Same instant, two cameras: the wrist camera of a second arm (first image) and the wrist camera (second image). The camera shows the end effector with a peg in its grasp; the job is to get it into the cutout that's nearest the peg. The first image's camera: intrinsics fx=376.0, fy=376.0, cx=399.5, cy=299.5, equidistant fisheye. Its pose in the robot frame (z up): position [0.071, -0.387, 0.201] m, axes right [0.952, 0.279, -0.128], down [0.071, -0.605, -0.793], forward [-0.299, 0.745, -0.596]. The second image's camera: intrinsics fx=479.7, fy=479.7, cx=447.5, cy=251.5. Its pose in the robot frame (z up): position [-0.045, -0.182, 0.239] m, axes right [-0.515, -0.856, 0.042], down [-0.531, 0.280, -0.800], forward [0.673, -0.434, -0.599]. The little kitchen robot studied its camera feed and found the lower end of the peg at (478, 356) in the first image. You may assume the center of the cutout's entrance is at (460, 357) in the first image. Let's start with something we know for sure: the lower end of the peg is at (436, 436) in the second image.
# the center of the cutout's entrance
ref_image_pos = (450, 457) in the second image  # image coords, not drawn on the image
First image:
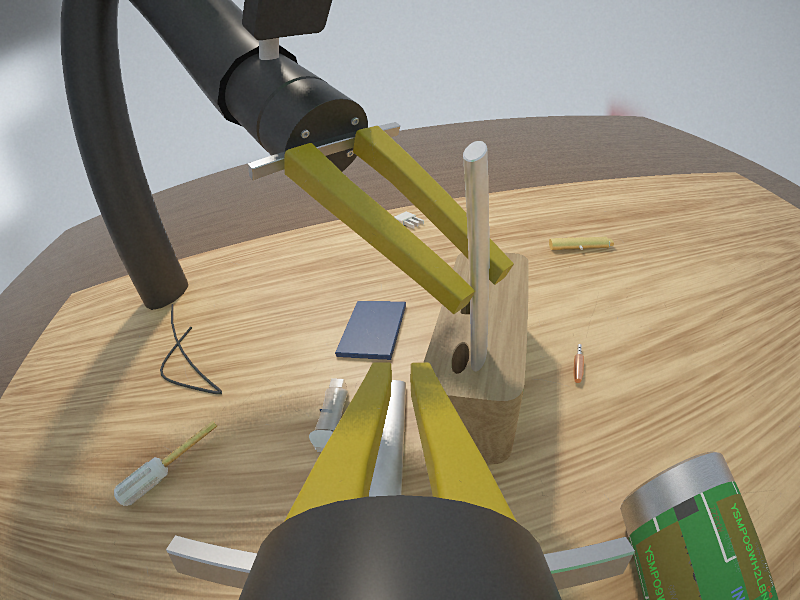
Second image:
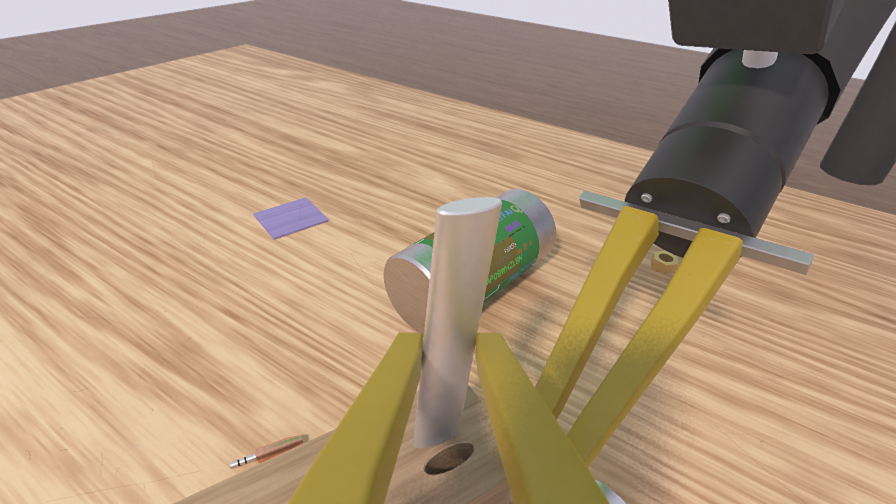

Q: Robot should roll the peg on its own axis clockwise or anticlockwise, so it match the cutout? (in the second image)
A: anticlockwise
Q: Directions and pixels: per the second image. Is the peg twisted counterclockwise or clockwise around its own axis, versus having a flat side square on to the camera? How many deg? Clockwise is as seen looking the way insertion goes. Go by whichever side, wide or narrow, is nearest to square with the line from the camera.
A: counterclockwise, 34.5°
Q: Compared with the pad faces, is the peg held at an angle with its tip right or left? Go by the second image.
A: left
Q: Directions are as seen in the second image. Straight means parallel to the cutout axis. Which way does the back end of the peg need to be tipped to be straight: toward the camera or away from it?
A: The back end needs to be tipped toward the camera.
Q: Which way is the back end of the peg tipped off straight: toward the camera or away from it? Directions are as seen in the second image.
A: The back end is tipped away from the camera.
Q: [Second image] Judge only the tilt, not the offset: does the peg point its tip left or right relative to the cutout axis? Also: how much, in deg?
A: left, 3.3°
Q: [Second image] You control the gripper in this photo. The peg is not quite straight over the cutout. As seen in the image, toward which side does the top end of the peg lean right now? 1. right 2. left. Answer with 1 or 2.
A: 1
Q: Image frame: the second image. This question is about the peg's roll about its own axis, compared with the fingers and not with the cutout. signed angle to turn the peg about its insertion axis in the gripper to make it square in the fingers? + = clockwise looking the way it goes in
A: +28.6°
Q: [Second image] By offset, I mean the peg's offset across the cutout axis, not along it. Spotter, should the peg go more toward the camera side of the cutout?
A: Yes
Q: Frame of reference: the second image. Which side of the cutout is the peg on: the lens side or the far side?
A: the far side
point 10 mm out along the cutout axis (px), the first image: (460, 344)
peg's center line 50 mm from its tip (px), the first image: (479, 285)
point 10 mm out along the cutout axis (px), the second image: (451, 444)
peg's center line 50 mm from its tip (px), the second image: (448, 354)
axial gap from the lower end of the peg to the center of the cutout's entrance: 1.7 mm
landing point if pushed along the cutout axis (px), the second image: (436, 438)
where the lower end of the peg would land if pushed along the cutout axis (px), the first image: (478, 358)
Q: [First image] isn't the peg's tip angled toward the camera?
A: no
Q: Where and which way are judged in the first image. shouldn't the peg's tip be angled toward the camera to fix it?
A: yes
